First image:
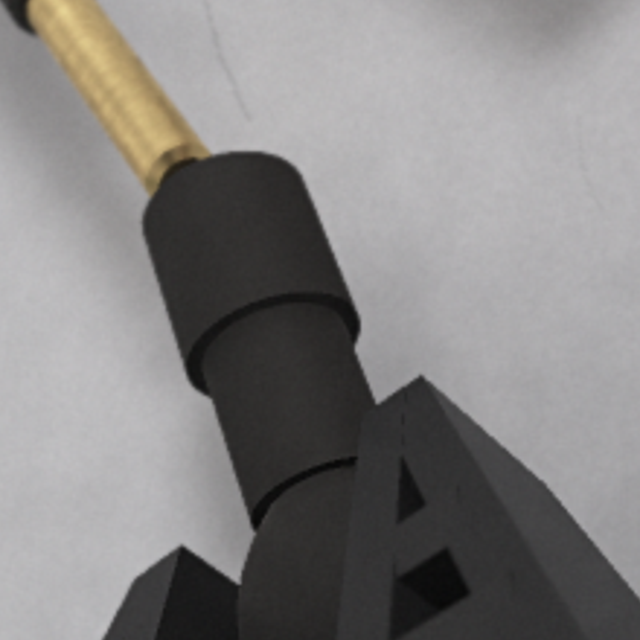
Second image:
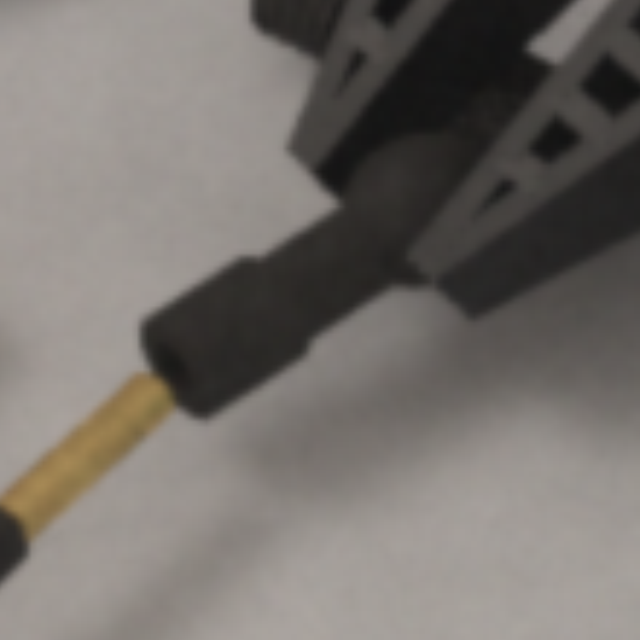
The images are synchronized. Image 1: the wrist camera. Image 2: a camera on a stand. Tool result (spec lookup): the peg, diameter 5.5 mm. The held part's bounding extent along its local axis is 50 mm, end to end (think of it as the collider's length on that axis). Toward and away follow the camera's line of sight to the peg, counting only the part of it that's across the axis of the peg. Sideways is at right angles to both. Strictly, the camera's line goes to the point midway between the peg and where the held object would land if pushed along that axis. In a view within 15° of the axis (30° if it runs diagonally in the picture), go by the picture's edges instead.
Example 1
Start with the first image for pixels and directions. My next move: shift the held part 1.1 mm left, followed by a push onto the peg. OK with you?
Not yet. Swing the held part's back end 13.0° right, pivoting on its leading end. Then make that move, and guide it straight on.
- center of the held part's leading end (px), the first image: x=224, y=208
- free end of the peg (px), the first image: x=184, y=180
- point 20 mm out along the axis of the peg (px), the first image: x=320, y=370
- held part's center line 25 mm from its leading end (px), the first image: x=331, y=511
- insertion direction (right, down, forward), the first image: [-0.50, -0.68, 0.54]
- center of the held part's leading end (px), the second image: x=174, y=370
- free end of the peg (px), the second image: x=157, y=390
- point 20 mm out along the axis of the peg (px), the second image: x=281, y=279
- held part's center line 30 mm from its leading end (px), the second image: x=404, y=222
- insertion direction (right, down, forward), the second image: [-0.61, 0.62, -0.50]
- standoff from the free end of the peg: 3.9 mm
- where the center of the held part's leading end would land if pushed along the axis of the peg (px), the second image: x=150, y=392
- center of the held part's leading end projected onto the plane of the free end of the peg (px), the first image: x=199, y=174
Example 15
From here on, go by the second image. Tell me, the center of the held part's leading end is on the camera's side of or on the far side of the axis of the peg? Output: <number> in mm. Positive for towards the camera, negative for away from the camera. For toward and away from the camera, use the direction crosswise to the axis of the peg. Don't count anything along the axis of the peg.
-1.2
